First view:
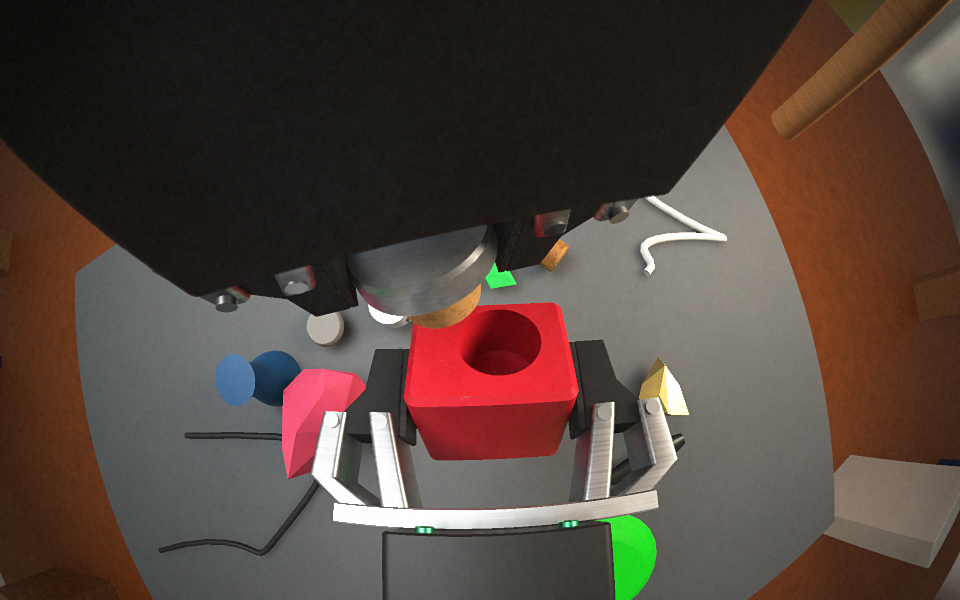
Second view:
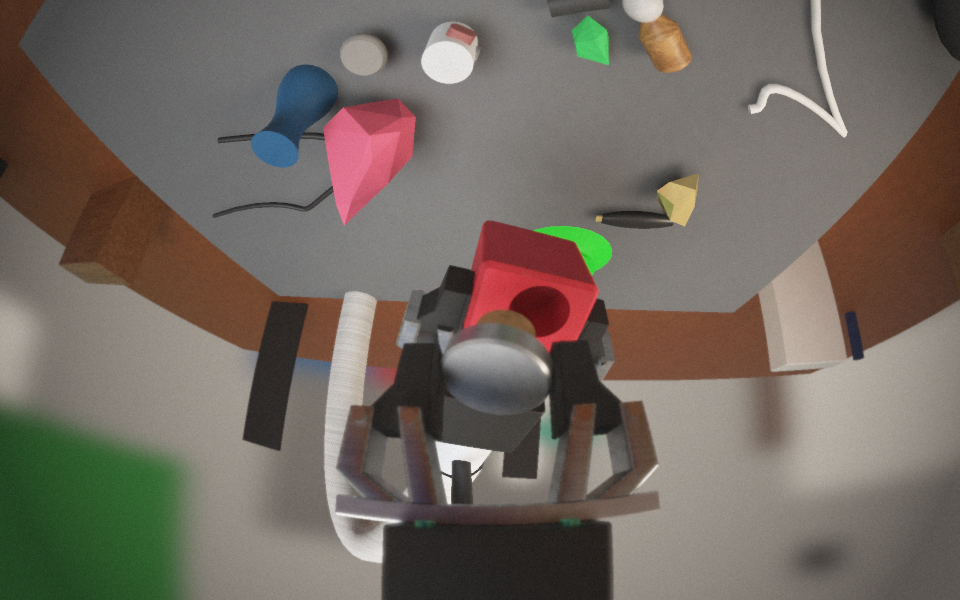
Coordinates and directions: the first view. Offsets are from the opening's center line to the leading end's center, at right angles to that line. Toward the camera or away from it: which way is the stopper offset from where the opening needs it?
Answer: Away

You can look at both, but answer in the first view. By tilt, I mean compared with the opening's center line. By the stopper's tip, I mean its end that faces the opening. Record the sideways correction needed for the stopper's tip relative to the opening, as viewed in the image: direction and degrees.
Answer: Left, 9°

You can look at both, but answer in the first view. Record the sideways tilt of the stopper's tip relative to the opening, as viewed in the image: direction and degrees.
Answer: Right, 9°

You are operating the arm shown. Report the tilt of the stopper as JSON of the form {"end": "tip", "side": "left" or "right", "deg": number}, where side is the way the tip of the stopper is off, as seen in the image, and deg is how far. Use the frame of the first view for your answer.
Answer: {"end": "tip", "side": "right", "deg": 9}

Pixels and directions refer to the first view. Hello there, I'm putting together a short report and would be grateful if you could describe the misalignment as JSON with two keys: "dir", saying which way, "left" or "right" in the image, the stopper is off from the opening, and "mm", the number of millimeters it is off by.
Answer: {"dir": "left", "mm": 15.1}

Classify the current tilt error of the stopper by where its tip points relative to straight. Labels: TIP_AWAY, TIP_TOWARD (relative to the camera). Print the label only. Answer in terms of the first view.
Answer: TIP_AWAY

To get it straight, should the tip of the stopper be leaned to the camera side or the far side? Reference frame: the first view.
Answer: Lean it 6° to the camera side.

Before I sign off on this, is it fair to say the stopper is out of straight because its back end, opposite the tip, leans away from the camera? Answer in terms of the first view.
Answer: No
